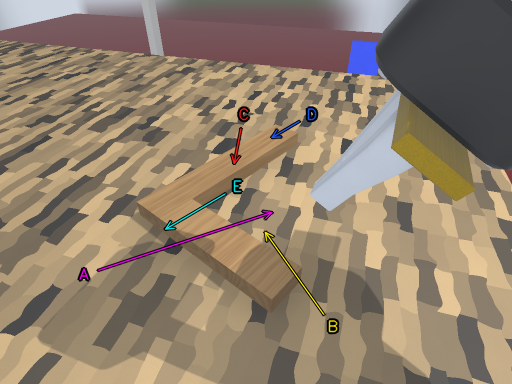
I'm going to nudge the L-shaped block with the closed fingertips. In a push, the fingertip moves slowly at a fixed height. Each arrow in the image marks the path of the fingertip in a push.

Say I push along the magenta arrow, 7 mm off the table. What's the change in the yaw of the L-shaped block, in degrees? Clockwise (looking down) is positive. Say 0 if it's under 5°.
-33
